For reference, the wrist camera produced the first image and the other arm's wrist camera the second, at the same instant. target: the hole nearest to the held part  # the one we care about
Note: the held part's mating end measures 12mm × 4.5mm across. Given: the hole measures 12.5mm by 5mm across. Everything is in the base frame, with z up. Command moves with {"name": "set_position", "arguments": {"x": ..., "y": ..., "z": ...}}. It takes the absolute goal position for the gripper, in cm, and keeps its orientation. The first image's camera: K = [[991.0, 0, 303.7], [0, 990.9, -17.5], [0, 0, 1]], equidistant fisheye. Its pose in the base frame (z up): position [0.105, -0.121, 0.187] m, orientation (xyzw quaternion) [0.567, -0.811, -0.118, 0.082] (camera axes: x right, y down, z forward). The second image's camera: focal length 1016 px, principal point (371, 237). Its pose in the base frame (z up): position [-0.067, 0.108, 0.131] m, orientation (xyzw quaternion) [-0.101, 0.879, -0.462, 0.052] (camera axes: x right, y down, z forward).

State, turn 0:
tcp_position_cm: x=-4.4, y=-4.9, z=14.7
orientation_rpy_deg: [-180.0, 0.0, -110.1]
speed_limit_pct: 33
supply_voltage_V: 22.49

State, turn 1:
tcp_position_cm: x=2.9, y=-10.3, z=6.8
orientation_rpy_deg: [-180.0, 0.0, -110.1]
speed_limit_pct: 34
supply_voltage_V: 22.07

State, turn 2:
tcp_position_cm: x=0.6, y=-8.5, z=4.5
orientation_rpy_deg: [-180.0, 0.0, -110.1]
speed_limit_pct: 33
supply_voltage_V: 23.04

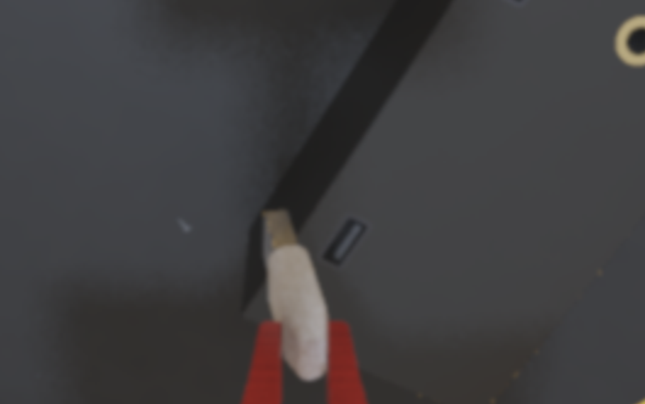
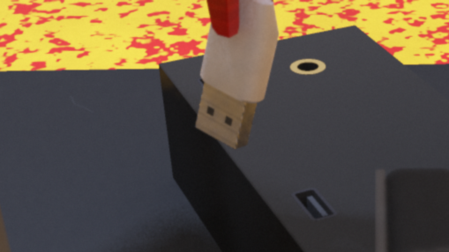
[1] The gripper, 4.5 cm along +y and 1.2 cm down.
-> {"name": "set_position", "arguments": {"x": 0.6, "y": -4.0, "z": 3.3}}
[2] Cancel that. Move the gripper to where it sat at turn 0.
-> {"name": "set_position", "arguments": {"x": -4.4, "y": -4.9, "z": 14.7}}
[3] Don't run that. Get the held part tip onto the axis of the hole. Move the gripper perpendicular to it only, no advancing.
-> {"name": "set_position", "arguments": {"x": -1.3, "y": -9.4, "z": 4.5}}
